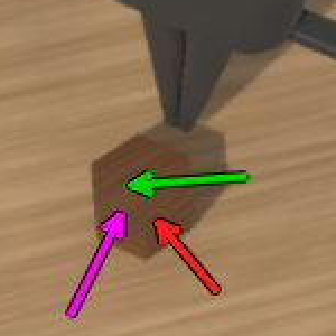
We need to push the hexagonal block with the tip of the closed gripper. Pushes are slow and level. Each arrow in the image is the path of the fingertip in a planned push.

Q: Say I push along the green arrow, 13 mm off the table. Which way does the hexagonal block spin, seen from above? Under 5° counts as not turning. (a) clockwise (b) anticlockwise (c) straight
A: b
